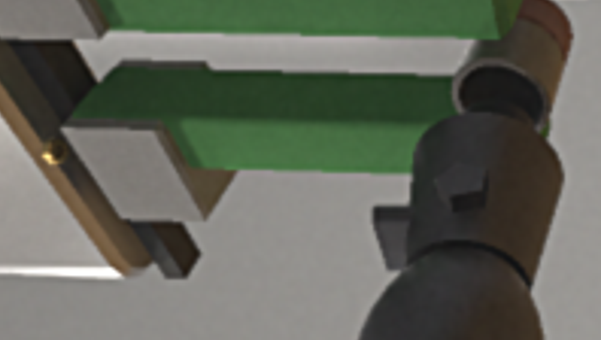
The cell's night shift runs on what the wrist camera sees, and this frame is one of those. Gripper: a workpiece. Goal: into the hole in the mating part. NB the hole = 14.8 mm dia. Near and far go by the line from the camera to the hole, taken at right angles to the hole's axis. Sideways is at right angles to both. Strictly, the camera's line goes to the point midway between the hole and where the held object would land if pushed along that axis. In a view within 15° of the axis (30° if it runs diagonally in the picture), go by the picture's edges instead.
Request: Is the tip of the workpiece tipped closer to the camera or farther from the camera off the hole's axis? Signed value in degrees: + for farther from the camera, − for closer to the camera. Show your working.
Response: If it were straight, the workpiece would be seen about 41° from end-on
It's seen about 39° from end-on
Its rear end leans 41 - 39 = 2° closer to the camera, so its tip points farther from the camera
So: 2
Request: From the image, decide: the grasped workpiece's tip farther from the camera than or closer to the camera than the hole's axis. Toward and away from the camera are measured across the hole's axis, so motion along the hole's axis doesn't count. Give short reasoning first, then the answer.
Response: Tip at (497, 128), hole at (501, 101)
Gap along the axis ≈ 4.7 mm
Pushed straight in, it lands at (503, 111)
Its miss has a component of 8.6 px farther from the camera
Scale that way ≈ 4.48 px/mm
Offset = 8.6 / 4.48 = 1.9 mm
So: Farther
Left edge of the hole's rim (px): (459, 85)
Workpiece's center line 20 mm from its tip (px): (482, 208)
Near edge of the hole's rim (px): (513, 69)
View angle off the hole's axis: 39 deg
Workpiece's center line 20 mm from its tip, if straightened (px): (468, 208)
